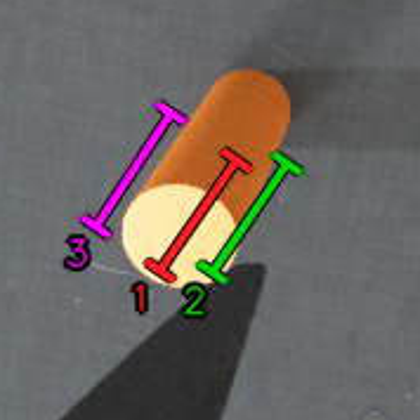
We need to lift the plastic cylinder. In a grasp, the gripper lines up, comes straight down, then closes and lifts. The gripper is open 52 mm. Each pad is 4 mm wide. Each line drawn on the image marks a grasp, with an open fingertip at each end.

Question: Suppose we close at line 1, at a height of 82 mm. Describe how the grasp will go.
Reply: It's held firmly, and lifts cleanly.
